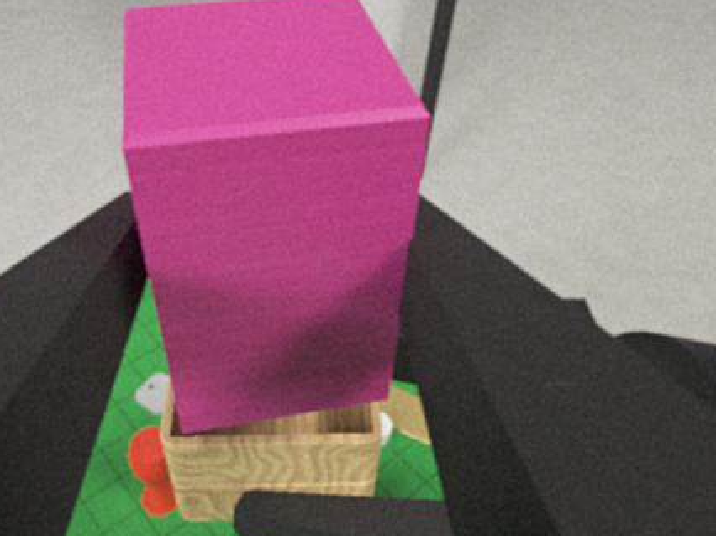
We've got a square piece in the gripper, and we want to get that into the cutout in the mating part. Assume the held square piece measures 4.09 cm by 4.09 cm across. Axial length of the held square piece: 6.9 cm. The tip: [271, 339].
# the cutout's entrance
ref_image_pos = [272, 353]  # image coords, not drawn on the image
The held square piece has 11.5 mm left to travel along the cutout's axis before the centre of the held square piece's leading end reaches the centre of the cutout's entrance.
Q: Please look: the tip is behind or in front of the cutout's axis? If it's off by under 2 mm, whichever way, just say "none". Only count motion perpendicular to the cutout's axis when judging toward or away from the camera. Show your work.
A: Tip at [271, 339], cutout at [272, 353]
Gap along the axis ≈ 11.5 mm
Pushed straight in, it lands at [272, 371]
Its miss has a component of 18.2 px toward the viewer
Scale that way ≈ 3.49 px/mm
Offset = 18.2 / 3.49 = 5.2 mm
Final answer: In front
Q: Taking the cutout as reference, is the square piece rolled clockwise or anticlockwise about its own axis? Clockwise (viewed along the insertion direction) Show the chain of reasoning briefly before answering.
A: Across its tip, its midline runs from [182, 352] to [356, 326]
Matched to the cutout, that would run from [183, 340] to [359, 337]
So it's rolled about 9° anticlockwise
Final answer: Anticlockwise
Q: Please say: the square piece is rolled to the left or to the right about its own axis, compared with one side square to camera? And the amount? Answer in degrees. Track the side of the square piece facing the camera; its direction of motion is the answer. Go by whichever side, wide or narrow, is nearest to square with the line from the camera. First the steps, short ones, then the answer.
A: Across its tip, its midline runs from [182, 352] to [356, 326]
Square to the camera, that would run from [182, 343] to [358, 334]
So it's rolled about 7° to the right
Final answer: 7 degrees right
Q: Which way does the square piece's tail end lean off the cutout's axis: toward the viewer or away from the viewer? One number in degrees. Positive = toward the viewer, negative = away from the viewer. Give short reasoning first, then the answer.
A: If it were straight, the square piece would be seen about 39° from end-on
It's seen about 39° from end-on
Its tail end leans 39 - 39 = 0°
Final answer: 0
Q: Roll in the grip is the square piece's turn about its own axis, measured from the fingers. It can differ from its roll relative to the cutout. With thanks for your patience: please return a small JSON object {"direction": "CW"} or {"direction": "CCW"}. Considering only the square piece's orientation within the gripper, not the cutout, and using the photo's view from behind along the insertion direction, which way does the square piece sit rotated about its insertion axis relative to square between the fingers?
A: {"direction": "CCW"}
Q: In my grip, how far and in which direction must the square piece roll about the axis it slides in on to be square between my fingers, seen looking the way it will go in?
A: 9° clockwise
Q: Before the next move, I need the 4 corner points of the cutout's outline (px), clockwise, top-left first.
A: [189, 287], [356, 284], [373, 433], [169, 436]
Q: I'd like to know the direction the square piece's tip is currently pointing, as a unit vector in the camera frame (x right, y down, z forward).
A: [0.00, 0.75, 0.66]
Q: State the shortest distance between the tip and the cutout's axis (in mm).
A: 5.2
